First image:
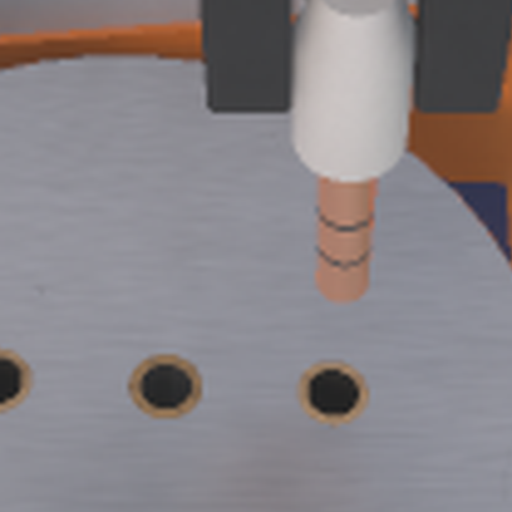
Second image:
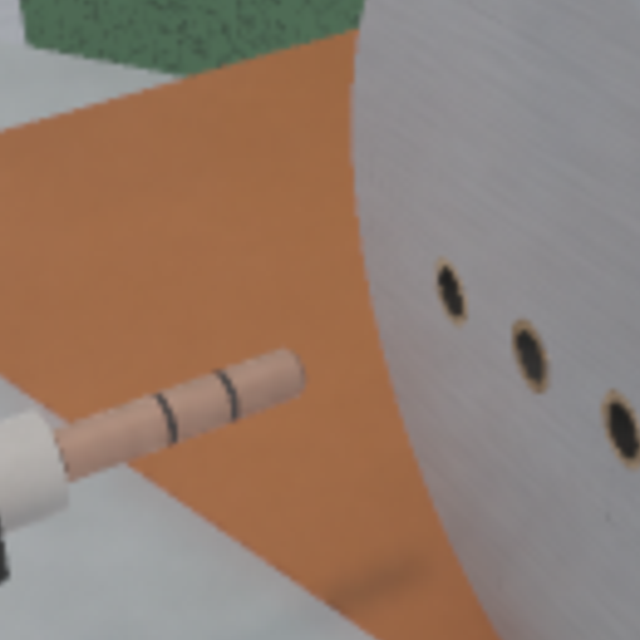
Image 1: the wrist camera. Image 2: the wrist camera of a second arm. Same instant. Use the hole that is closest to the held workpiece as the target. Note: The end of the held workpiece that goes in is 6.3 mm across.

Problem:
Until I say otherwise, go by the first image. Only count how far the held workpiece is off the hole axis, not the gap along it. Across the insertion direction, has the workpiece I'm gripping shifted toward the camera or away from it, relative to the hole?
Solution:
It has shifted away from the camera.
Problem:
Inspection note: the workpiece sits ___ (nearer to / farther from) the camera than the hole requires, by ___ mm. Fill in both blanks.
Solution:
Farther from, 3 mm
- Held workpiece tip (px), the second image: (298, 370)
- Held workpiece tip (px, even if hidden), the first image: (342, 284)
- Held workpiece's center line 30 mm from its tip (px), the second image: (47, 461)
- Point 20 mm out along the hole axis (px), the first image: (351, 315)
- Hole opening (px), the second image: (450, 292)
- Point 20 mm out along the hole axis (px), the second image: (301, 338)
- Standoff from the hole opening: 21 mm
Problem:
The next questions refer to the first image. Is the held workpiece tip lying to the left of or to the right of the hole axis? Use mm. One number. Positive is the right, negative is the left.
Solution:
-2
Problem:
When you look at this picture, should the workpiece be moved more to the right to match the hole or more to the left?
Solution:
right
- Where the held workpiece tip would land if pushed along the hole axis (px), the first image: (323, 369)
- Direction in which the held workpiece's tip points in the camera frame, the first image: [-0.01, 0.47, 0.88]
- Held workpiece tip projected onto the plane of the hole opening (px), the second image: (457, 319)
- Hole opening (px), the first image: (333, 392)
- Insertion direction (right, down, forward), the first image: [-0.10, 0.47, 0.88]
